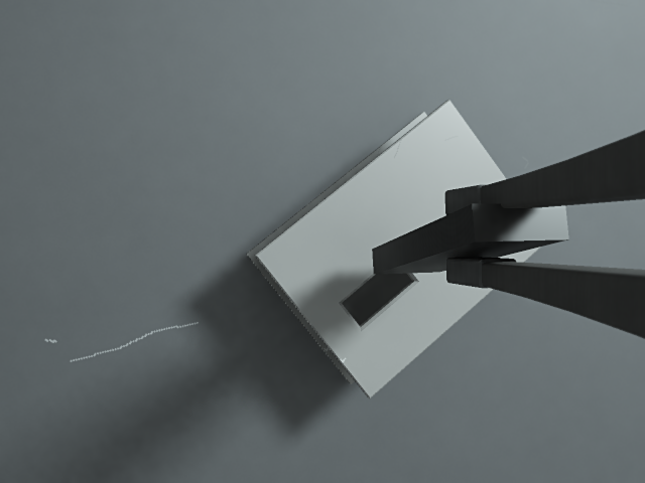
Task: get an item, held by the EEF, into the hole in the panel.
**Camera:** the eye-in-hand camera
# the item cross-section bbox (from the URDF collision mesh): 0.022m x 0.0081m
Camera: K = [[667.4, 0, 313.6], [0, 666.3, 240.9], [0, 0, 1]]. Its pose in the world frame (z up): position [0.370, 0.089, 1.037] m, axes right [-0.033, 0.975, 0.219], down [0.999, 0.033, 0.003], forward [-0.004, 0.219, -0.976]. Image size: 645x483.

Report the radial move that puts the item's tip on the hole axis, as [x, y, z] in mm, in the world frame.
[11.1, -4.5, 0.0]
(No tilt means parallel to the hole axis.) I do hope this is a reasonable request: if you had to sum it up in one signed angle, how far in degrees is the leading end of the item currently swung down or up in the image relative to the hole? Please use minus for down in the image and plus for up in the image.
-8°
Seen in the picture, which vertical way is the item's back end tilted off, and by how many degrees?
Up, 8°
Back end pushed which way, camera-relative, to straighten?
Away from the camera.
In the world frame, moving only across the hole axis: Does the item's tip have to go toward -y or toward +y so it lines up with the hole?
-y
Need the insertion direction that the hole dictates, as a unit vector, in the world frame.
[0.00, 0.00, -1.00]
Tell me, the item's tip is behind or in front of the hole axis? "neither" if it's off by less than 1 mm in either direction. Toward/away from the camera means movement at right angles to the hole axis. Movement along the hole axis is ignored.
behind
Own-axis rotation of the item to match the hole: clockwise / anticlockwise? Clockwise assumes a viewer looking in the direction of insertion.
anticlockwise
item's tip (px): (405, 260)
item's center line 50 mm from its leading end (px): (474, 237)
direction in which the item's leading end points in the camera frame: [-0.21, 0.14, 0.97]
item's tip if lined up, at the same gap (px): (391, 295)
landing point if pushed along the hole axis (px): (393, 259)
